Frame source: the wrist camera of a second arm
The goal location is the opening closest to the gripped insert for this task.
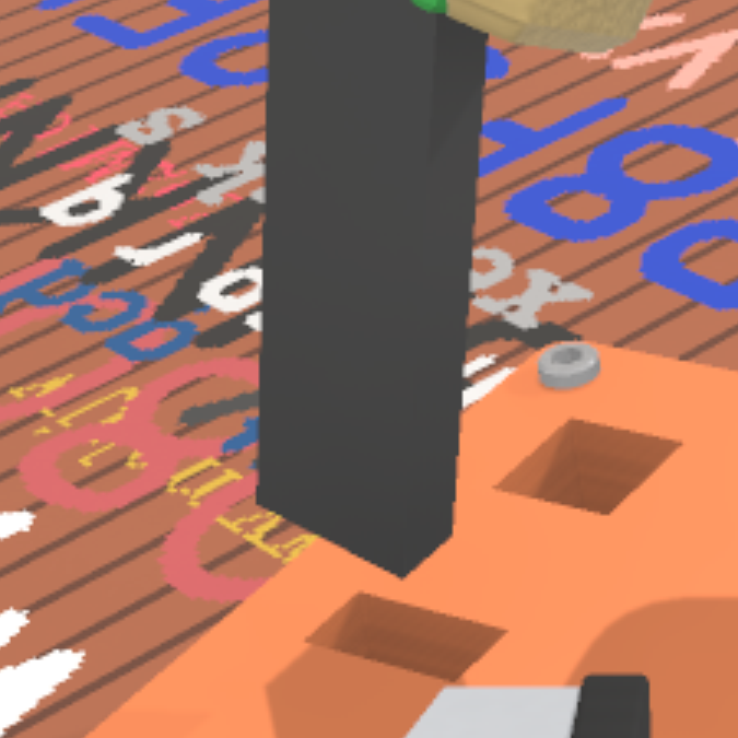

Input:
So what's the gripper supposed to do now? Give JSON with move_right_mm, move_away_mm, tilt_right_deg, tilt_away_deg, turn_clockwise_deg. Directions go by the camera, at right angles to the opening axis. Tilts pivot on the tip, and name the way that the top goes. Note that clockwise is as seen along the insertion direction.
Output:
{"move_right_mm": 2.0, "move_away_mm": -0.5, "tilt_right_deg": -11, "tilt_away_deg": 11, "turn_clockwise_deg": -1}
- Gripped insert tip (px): (354, 519)
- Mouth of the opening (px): (405, 635)
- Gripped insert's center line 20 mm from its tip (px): (364, 307)
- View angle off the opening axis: 56 degrees
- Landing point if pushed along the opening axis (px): (379, 638)
